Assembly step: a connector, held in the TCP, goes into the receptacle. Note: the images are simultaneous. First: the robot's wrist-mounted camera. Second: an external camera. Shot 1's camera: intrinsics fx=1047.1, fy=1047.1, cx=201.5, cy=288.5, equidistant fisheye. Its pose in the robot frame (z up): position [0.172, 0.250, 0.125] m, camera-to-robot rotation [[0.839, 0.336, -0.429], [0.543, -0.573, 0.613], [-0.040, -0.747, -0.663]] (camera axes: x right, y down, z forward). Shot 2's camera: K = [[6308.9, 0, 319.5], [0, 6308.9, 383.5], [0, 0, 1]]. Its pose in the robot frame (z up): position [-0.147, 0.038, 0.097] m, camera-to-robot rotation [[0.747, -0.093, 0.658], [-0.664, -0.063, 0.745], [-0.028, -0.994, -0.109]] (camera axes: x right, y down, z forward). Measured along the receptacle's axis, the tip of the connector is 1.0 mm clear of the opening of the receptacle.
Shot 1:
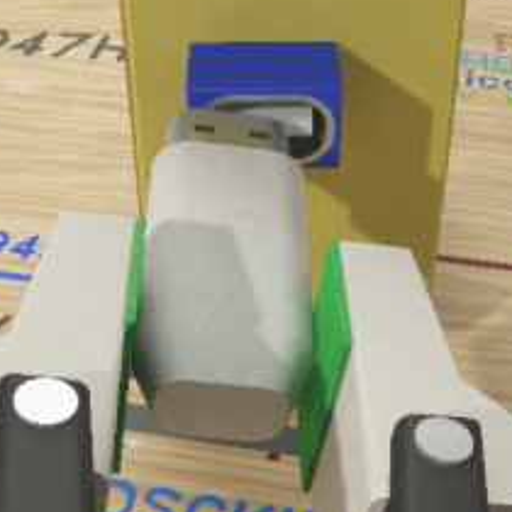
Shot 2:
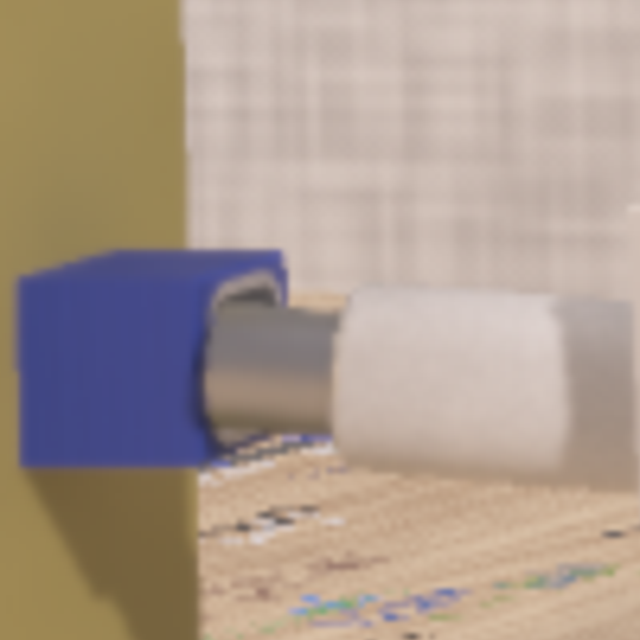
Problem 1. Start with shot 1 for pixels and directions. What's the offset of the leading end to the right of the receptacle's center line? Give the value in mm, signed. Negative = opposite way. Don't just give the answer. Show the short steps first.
Leading end at (227, 136), receptacle at (264, 130)
Gap along the axis ≈ 1.0 mm
Pushed straight in, it lands at (227, 132)
Its miss has a component of 37.0 px to the left
Scale that way ≈ 8.08 px/mm
Offset = 37.0 / 8.08 = 4.6 mm
Final answer: -4.6

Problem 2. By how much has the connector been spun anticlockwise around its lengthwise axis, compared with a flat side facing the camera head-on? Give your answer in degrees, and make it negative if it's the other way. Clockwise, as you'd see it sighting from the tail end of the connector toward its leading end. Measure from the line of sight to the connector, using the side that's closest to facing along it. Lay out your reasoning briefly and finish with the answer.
Across its leading end, its midline runs from (167, 130) to (287, 143)
Square to the camera, that would run from (167, 135) to (287, 138)
So it's rolled about 7° clockwise
Final answer: -7

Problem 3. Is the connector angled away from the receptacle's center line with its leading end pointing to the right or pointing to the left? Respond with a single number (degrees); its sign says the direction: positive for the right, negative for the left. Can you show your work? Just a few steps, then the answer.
Leading end at (227, 136)
30 mm back along its center line: (223, 315)
If it were straight, that would be at (223, 301)
The difference has a component of 0.8 px to the left
At about 9.85 px/mm, that's 0.8 / 9.85 = 0.1 mm
Its tail end leans asin(0.1 / 30) = 0° that way
Final answer: 0

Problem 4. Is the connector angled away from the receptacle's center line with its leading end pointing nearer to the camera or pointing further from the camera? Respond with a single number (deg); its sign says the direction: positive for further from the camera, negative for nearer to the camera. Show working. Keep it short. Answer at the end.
If it were straight, the connector would be seen about 33° from end-on
It's seen about 37° from end-on
Its tail end leans 37 - 33 = 4° further from the camera, so its leading end points nearer to the camera
Final answer: -4

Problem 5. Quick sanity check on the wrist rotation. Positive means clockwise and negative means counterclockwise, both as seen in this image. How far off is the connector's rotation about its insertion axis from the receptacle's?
9°

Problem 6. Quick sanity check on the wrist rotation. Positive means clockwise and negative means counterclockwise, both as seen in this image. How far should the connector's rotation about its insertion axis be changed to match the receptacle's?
-9°
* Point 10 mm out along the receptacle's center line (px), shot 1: (266, 177)
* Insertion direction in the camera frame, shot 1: [0.03, -0.66, 0.75]
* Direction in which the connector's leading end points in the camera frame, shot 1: [0.03, -0.72, 0.70]
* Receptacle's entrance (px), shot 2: (245, 357)
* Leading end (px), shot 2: (239, 368)
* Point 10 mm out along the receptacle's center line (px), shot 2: (394, 357)
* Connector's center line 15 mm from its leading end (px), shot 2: (465, 386)
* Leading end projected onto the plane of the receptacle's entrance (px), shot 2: (223, 367)
